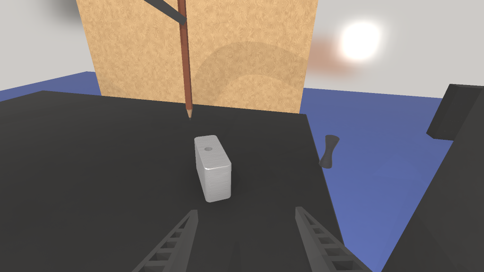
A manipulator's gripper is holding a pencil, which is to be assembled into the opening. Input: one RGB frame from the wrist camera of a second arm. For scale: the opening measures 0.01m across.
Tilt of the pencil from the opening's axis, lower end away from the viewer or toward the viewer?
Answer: toward
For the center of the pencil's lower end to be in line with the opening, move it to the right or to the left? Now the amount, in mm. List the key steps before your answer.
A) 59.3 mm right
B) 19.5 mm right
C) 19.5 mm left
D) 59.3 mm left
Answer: Lower end at (190, 120), opening at (208, 148)
Gap along the axis ≈ 40.2 mm
Pushed straight in, it lands at (192, 149)
Its miss has a component of 15.8 px to the left
Scale that way ≈ 0.81 px/mm
Offset = 15.8 / 0.81 = 19.5 mm
Answer: B
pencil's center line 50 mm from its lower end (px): (187, 75)
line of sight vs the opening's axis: 59°
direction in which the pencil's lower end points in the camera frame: [-0.02, 0.92, 0.38]
